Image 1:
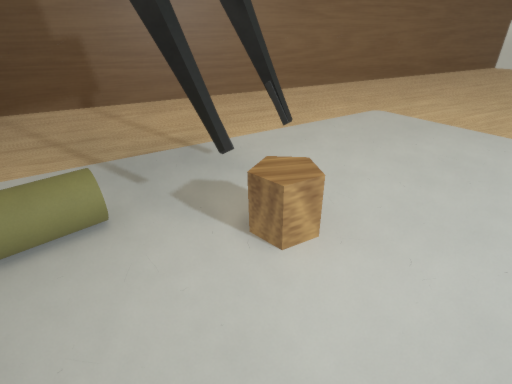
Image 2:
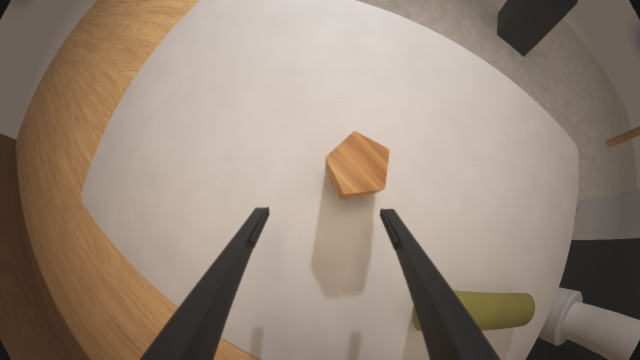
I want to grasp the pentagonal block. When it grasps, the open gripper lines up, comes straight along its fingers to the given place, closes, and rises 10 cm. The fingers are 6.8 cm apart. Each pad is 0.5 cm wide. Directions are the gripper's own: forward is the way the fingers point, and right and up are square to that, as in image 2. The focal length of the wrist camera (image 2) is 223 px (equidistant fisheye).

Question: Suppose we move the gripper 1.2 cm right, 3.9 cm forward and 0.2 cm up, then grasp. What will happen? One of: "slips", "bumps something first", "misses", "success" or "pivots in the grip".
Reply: success

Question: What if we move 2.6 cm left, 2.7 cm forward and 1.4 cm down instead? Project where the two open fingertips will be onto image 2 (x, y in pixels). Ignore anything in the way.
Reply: [247, 209] and [335, 211]

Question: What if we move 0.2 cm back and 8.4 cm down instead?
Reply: [281, 300] and [365, 301]
